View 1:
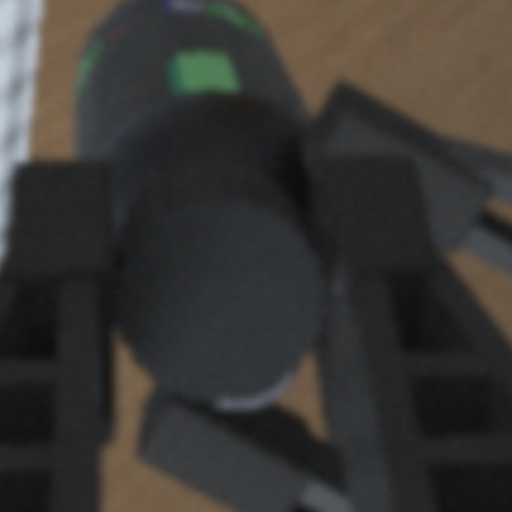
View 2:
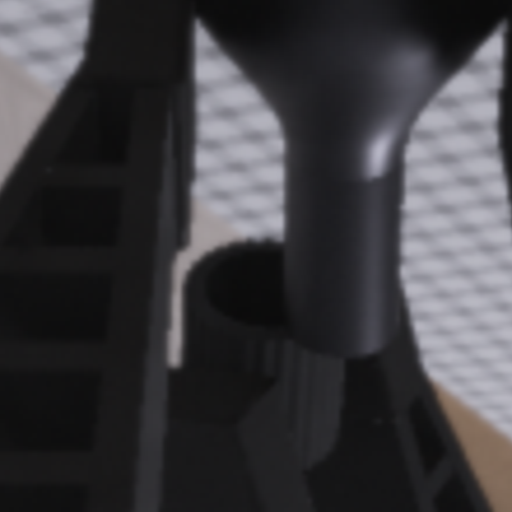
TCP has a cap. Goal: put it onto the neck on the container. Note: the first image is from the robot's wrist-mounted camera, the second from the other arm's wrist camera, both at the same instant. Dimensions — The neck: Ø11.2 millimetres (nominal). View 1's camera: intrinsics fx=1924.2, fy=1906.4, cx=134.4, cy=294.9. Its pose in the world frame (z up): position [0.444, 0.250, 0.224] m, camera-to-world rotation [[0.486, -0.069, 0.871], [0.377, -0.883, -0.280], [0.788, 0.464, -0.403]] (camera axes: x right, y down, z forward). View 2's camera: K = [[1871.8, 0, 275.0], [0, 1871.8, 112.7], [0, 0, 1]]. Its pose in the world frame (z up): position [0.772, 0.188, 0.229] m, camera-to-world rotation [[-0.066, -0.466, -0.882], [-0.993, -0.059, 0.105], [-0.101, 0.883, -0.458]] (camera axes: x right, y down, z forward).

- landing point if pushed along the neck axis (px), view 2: (266, 281)

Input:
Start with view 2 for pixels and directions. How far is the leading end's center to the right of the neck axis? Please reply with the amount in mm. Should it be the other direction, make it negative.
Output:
-7.5
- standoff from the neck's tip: 0.7 mm
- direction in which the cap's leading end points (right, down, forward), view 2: [0.05, -0.85, -0.53]
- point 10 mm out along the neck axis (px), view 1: (249, 393)
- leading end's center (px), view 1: (210, 252)
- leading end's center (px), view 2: (266, 287)
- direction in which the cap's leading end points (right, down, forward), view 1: [0.00, -0.25, 0.97]
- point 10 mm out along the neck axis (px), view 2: (339, 406)
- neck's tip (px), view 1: (240, 354)

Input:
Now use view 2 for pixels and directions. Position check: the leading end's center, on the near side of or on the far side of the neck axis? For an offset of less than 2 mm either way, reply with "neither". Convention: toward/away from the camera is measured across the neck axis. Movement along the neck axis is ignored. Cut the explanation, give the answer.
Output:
far side
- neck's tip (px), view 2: (341, 324)

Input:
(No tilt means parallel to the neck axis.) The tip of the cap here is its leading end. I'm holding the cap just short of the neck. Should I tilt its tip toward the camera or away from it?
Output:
Away from the camera.

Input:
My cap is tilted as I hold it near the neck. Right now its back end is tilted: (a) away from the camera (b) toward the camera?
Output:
a
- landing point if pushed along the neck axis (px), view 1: (209, 249)
